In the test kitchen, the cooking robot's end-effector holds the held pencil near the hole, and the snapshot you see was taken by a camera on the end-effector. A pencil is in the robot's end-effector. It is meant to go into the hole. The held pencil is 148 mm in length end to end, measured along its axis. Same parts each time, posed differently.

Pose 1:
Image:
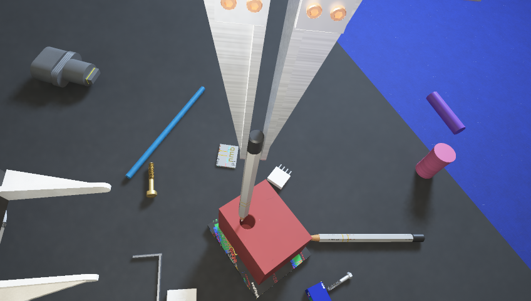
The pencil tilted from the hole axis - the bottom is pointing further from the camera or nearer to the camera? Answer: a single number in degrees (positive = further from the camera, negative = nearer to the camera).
1
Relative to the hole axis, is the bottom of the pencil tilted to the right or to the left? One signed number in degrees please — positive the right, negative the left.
0
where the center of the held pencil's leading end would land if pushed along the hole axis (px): [241, 221]
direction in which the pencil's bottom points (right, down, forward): [-0.12, 0.51, 0.85]

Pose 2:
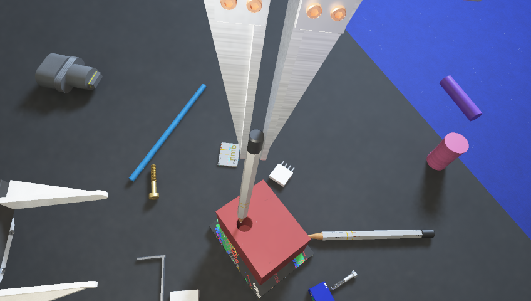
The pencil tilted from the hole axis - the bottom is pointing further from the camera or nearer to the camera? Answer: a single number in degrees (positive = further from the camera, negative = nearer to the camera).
-2
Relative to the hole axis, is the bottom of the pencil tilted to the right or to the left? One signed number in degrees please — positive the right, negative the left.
-5
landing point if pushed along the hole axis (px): [240, 222]
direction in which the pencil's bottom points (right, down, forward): [-0.12, 0.52, 0.85]
